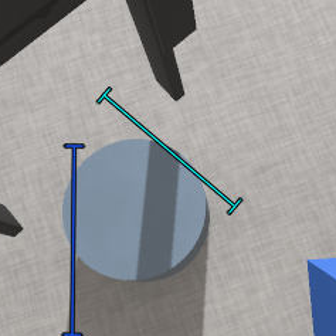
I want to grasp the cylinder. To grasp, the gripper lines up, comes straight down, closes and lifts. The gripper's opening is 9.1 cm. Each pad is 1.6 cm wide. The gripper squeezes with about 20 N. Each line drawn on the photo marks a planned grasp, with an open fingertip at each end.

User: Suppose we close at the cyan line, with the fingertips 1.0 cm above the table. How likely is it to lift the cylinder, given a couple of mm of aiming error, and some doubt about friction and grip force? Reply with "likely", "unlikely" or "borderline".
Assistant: unlikely
